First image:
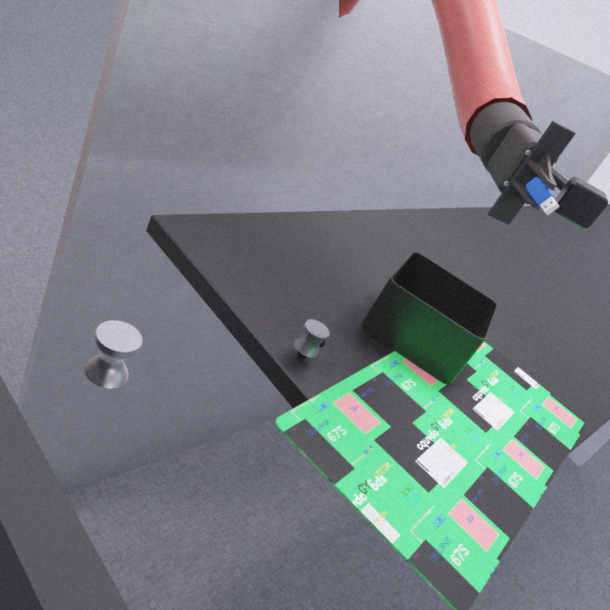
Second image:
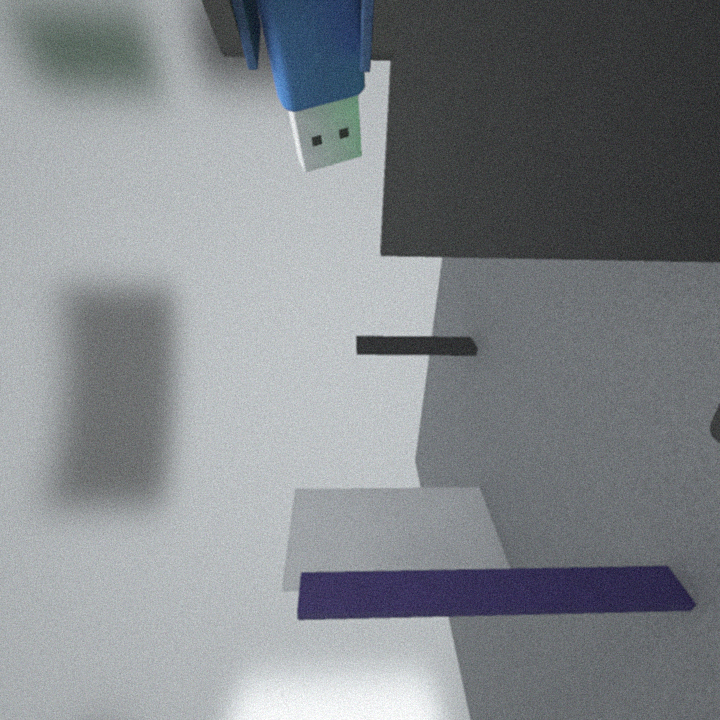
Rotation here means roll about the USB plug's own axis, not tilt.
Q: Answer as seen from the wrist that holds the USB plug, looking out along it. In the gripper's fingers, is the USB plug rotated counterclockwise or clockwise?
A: Counterclockwise
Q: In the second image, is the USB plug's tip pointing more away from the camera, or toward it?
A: Away
